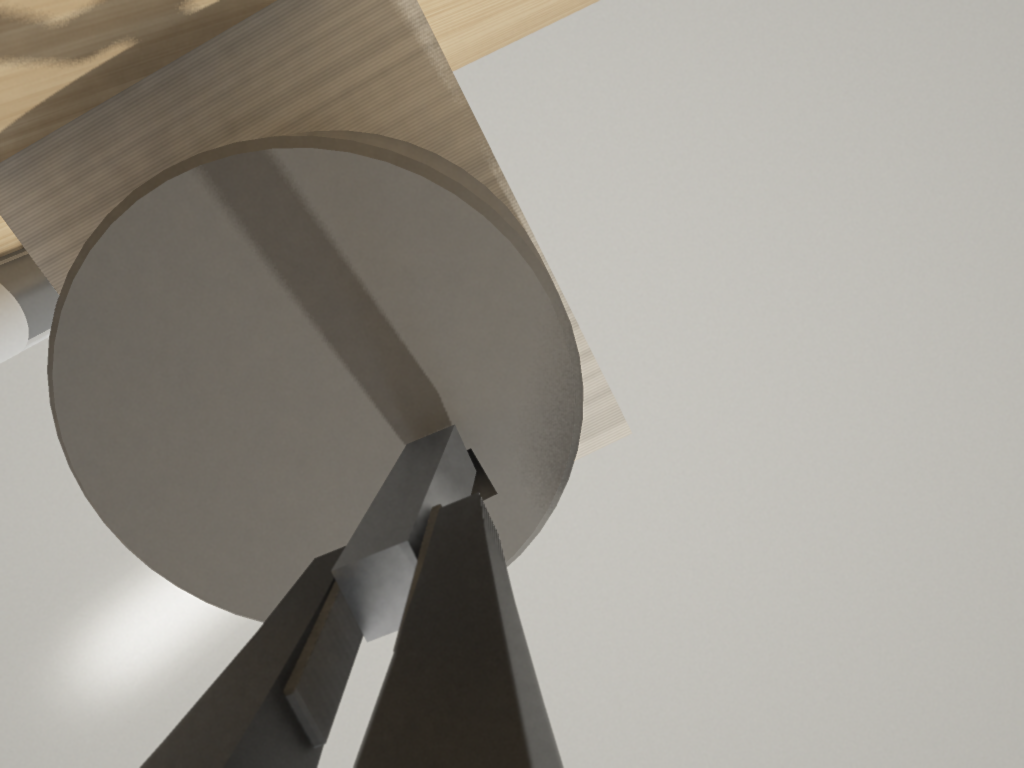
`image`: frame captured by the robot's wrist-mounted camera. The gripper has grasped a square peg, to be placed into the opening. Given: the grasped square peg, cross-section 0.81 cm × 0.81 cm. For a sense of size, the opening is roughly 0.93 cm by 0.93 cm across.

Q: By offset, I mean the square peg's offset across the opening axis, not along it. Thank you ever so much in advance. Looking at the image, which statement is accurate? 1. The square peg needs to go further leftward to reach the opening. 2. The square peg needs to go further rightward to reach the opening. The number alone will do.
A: 2
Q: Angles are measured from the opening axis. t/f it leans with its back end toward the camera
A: true
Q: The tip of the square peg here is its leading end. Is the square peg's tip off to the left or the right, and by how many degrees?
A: The right, 5°
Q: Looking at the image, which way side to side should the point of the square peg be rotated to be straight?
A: Left
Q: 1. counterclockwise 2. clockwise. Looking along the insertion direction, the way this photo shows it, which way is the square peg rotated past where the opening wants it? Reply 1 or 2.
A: 2
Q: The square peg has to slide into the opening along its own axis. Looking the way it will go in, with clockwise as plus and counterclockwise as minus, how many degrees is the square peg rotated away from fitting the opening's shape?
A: +4°
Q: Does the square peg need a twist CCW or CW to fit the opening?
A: It needs a 4° twist CCW.
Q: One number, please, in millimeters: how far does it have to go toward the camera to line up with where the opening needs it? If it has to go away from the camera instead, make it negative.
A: -6 mm
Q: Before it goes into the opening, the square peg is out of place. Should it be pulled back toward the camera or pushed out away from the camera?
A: Pushed out
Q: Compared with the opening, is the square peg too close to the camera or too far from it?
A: Too close
